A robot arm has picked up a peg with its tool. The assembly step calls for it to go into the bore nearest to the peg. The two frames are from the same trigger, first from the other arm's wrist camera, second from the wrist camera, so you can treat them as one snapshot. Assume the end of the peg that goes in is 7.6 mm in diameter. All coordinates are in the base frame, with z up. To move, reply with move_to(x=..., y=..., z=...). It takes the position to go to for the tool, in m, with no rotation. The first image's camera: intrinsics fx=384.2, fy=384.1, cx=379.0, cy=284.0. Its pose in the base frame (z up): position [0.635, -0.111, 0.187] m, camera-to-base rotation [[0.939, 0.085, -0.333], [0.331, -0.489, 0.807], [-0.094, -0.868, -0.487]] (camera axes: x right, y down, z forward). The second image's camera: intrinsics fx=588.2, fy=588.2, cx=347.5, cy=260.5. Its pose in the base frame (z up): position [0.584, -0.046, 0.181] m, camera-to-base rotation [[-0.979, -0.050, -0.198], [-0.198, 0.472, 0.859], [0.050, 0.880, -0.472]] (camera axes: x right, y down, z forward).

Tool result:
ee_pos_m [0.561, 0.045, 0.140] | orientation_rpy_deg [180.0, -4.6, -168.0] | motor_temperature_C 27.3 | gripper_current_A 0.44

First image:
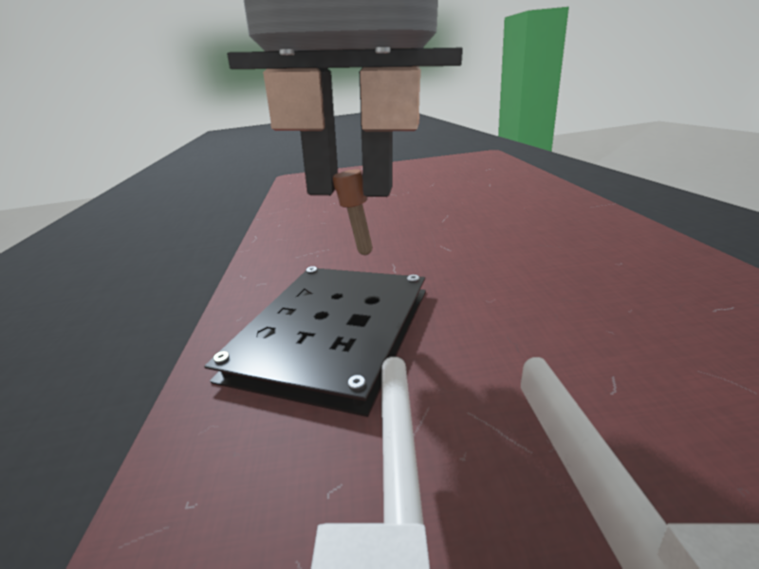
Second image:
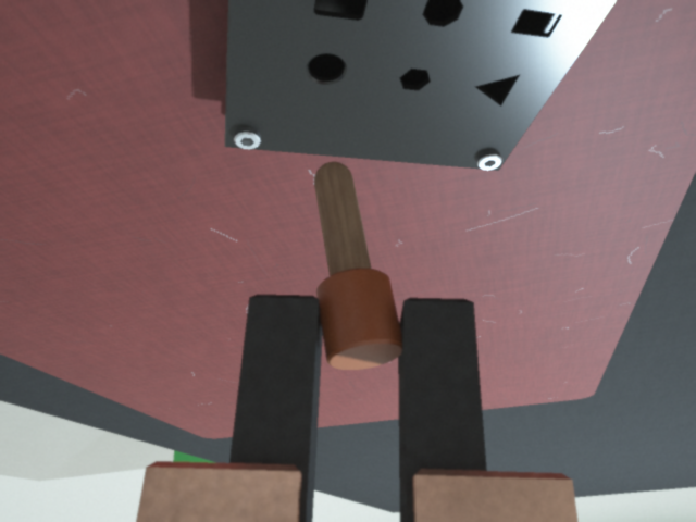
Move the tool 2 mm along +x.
move_to(x=0.563, y=0.045, z=0.140)
